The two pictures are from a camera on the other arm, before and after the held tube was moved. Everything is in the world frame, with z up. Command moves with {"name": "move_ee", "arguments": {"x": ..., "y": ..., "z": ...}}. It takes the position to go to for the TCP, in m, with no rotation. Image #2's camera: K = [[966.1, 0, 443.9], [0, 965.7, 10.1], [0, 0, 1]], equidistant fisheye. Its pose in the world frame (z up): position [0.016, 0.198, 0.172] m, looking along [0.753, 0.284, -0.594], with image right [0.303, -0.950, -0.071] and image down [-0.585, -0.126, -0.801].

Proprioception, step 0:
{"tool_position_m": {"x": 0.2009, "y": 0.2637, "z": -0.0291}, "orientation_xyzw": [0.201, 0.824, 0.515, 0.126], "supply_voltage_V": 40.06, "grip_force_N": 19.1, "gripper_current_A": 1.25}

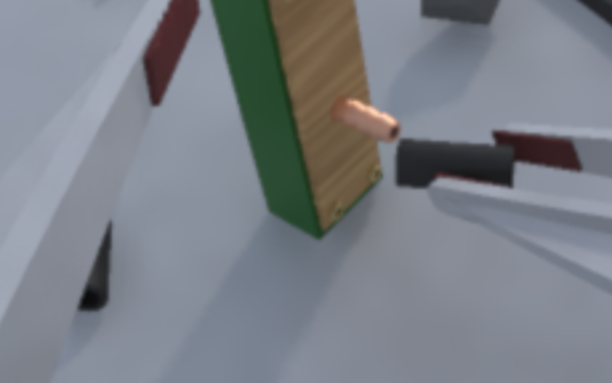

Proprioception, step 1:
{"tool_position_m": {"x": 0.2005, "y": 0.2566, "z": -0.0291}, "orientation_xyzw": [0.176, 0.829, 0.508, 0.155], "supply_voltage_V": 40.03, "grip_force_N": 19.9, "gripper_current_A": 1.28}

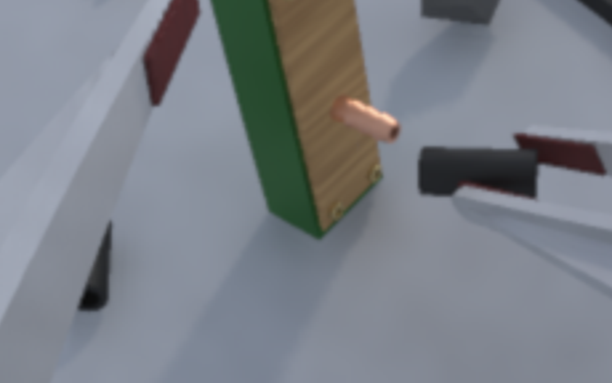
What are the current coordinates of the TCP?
{"x": 0.2005, "y": 0.2566, "z": -0.0291}
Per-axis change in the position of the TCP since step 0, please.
{"x": -0.0004, "y": -0.0071, "z": 0.0000}
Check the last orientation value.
[0.176, 0.829, 0.508, 0.155]
